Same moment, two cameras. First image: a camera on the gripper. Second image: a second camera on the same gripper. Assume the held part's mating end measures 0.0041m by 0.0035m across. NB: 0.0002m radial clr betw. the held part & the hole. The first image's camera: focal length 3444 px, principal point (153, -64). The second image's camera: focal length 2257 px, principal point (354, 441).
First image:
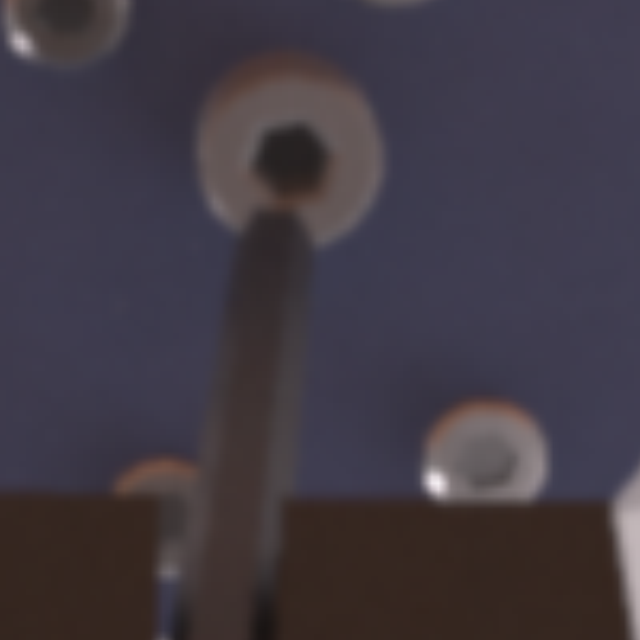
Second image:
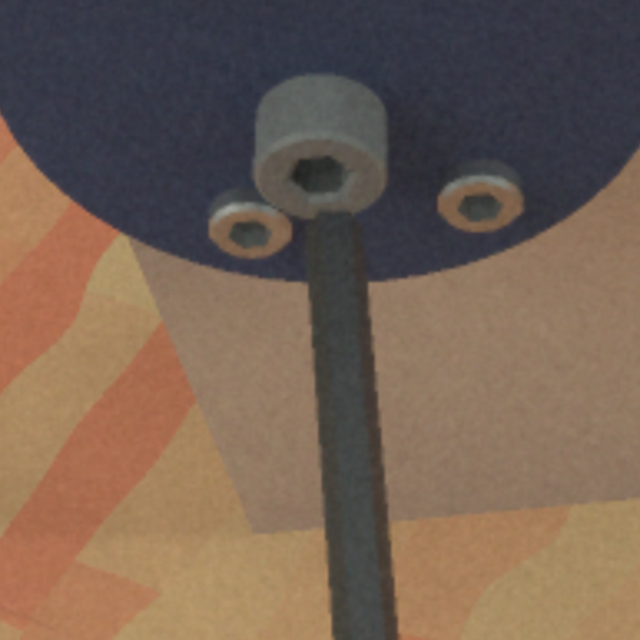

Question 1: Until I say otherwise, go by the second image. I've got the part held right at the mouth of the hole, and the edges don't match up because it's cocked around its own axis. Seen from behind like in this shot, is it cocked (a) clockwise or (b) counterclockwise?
a
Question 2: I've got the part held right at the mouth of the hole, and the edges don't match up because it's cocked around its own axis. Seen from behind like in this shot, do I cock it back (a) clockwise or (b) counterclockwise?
b
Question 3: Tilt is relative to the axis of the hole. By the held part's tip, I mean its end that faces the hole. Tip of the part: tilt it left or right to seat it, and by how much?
Right by 4°
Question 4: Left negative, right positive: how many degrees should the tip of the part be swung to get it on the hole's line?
4°
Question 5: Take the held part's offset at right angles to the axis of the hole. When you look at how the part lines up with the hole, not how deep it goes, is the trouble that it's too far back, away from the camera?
No
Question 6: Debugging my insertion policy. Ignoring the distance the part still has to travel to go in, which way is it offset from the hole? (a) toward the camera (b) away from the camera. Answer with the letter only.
a
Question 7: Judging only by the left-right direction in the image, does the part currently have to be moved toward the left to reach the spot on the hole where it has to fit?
Yes
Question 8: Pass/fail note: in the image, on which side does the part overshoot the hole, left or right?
Right
